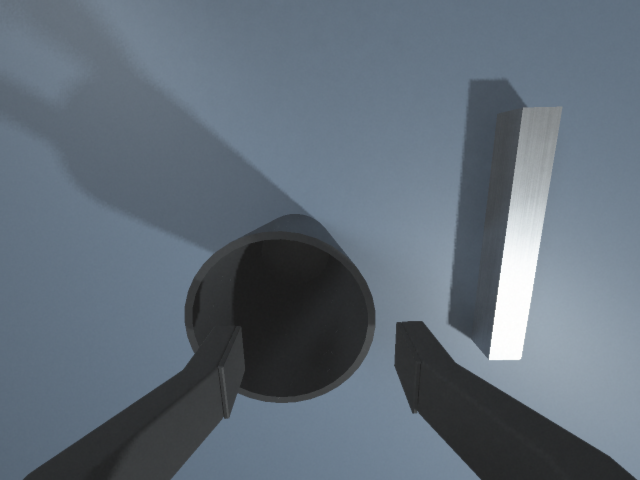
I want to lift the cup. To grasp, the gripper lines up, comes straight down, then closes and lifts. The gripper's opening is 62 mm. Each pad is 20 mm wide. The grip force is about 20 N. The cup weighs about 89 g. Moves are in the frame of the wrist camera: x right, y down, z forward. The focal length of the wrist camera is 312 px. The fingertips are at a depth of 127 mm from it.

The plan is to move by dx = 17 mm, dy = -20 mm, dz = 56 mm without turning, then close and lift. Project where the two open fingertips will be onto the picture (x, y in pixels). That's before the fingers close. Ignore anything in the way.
(295, 281) and (401, 279)

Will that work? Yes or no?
Yes

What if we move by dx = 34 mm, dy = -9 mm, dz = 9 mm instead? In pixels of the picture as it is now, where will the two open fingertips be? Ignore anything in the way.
(326, 319) and (468, 315)

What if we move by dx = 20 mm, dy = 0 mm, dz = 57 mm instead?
(301, 315) and (406, 312)

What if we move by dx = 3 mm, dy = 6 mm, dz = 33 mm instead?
(264, 336) and (384, 333)

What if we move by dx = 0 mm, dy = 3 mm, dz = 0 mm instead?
(243, 354) and (394, 350)
